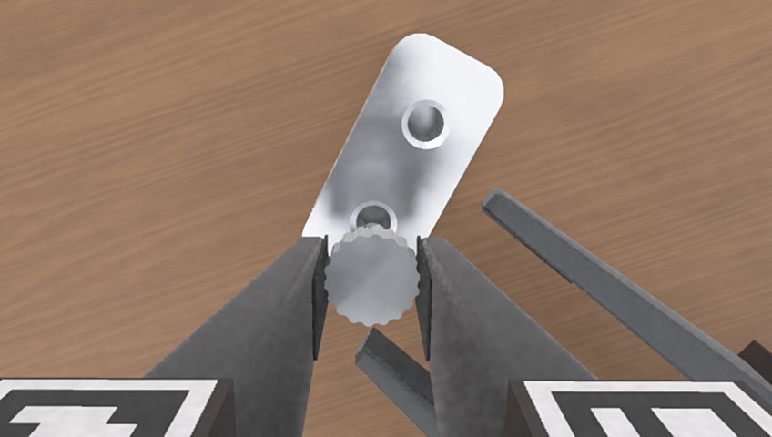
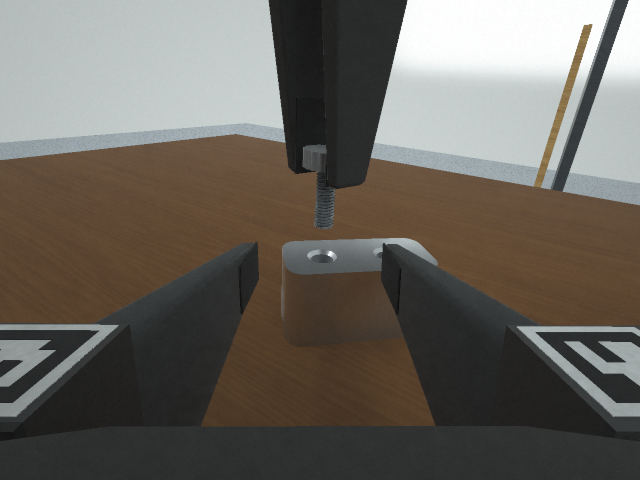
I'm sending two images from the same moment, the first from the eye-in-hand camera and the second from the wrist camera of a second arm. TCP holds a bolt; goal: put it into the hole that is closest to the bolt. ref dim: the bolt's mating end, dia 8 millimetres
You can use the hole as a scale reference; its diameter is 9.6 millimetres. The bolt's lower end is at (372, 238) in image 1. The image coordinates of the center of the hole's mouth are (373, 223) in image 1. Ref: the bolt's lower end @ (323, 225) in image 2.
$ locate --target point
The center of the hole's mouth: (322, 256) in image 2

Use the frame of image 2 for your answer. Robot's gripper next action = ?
It's lined up and straight, so slide it straight in.
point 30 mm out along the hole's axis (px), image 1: (373, 257)
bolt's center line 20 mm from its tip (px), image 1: (372, 263)
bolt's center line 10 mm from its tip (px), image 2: (325, 202)
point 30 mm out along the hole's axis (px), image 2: (326, 188)
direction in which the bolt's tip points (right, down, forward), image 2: [-0.06, 0.91, 0.40]
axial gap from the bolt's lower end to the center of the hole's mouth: 14 mm
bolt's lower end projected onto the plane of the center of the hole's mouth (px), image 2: (321, 255)
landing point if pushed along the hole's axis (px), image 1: (372, 223)
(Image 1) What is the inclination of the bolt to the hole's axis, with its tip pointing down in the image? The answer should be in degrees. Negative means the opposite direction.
0
